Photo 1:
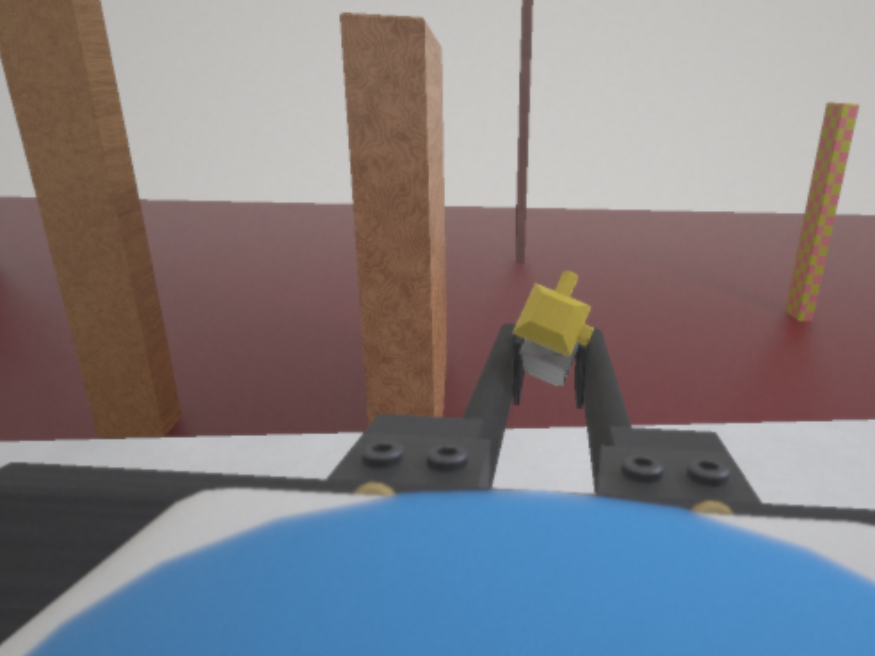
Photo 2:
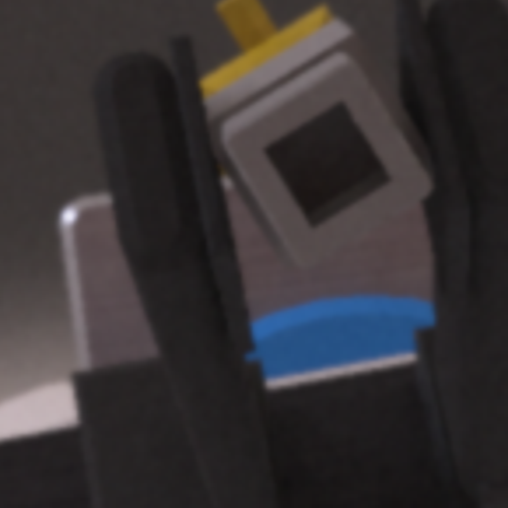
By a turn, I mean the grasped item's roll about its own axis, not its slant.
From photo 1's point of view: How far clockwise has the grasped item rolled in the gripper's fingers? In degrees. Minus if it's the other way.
20

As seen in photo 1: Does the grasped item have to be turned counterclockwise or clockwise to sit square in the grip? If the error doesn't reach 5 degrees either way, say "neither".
counterclockwise
